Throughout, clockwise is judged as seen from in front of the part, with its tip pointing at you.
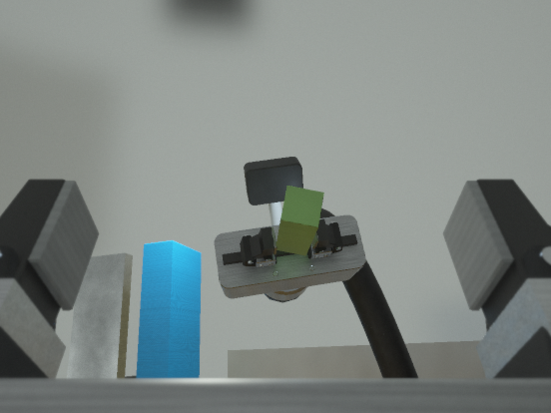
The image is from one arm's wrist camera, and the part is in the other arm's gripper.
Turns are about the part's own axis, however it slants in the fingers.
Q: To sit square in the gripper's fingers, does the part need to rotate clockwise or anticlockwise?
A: Anticlockwise
